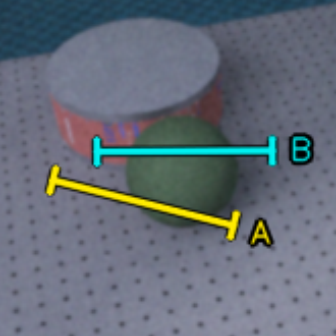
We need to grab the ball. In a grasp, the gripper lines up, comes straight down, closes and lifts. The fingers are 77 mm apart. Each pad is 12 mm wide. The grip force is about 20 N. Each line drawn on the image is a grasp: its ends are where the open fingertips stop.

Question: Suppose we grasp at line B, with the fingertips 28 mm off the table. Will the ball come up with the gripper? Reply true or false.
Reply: true
